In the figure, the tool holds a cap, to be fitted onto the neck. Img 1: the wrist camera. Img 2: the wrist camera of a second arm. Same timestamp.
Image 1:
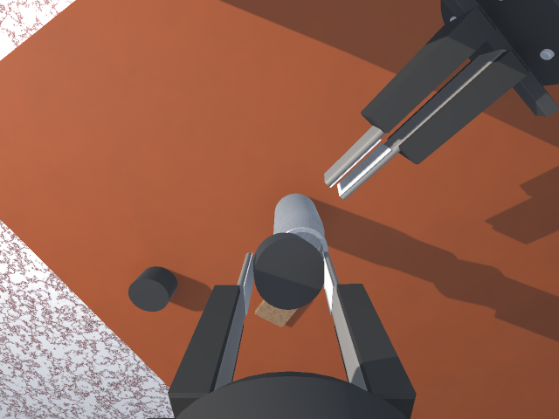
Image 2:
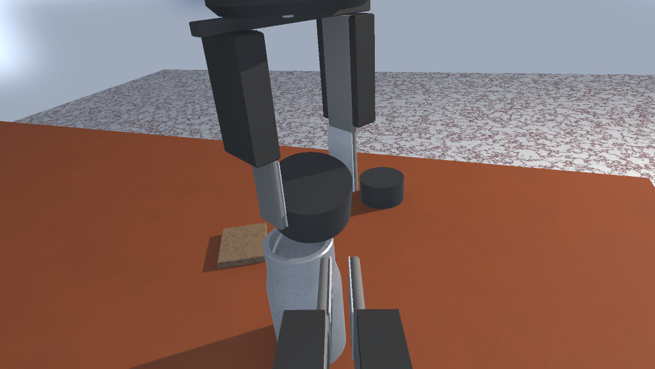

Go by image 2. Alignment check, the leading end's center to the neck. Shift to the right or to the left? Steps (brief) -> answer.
Leading end at [311, 210], neck at [297, 239]
Gap along the axis ≈ 13.0 mm
Pushed straight on, it lands at [313, 226]
Its miss has a component of 16.7 px to the right
Scale that way ≈ 1.52 px/mm
Offset = 16.7 / 1.52 = 11.0 mm
Final answer: left
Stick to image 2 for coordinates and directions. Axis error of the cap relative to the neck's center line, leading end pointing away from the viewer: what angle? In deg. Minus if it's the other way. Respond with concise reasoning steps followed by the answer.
Leading end at [311, 210]
20 mm back along its center line: [310, 190]
If it were straight, that would be at [308, 183]
The difference has a component of 5.0 px toward the viewer
At about 0.78 px/mm, that's 5.0 / 0.78 = 6.4 mm
Its tail end leans asin(6.4 / 20) = 19° that way, so its leading end points away from the viewer
Final answer: +19
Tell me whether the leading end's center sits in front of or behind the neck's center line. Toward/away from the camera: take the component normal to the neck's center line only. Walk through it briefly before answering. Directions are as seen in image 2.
Image 2: leading end at [311, 210], neck at [297, 239]
Image 1: leading end at [284, 263], neck at [301, 251]
Let g be the gap along the axis, d the offset away from image 2's camera, and s the offset to the right in image 2
s ≈ 11.0 mm
In image 2 it looks 17.2 mm out along the axis: 0.8 g + 0.59 d - 0.02 s = 17.2
In image 1 it looks -16.0 mm across the axis (right is positive): -0.69 d - 0.73 s = -16.0
Solving: g = 13.3 mm, d = 11.6 mm
Final answer: behind
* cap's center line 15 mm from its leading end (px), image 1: [287, 268]
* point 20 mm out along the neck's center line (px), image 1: [304, 264]
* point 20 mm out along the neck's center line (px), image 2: [294, 213]
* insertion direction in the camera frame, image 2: [0.08, 0.87, 0.49]
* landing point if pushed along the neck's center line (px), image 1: [284, 255]
